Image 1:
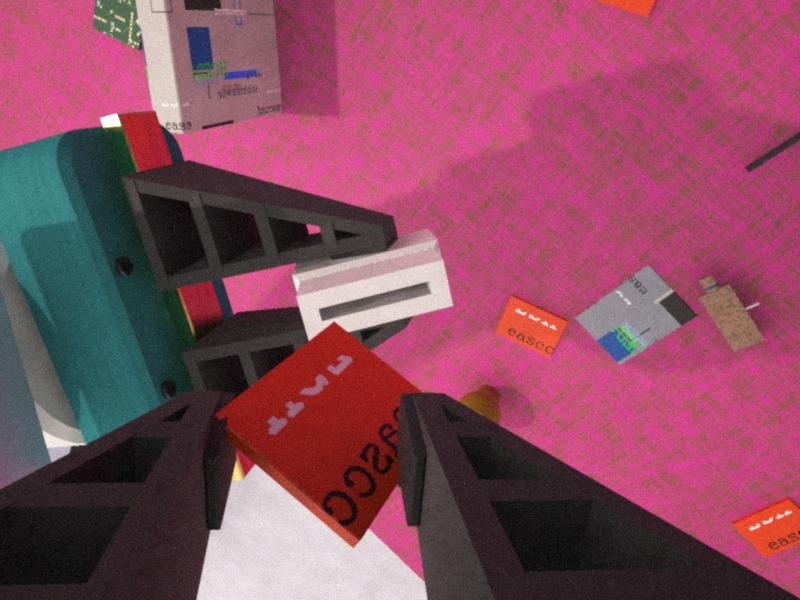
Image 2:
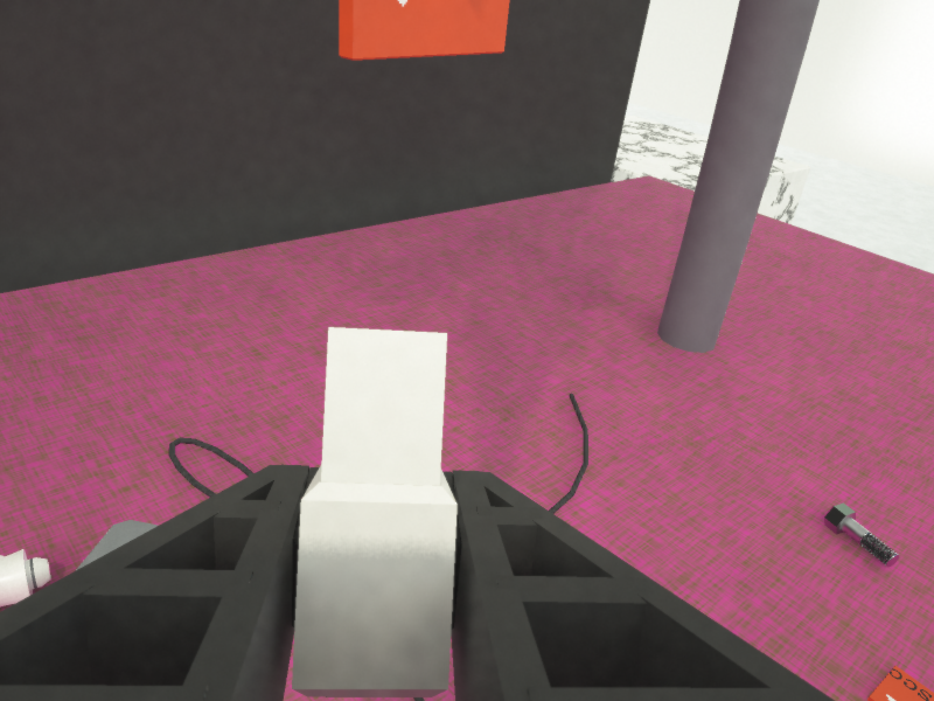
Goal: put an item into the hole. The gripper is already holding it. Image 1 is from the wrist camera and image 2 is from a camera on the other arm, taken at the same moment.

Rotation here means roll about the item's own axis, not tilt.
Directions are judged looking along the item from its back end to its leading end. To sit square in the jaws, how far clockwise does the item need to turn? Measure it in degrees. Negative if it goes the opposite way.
-27
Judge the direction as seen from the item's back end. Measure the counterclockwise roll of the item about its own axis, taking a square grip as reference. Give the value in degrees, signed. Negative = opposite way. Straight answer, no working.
-27
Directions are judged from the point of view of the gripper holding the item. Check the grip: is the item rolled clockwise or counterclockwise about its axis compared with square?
Clockwise
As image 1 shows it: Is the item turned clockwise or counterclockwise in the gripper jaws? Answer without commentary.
Clockwise
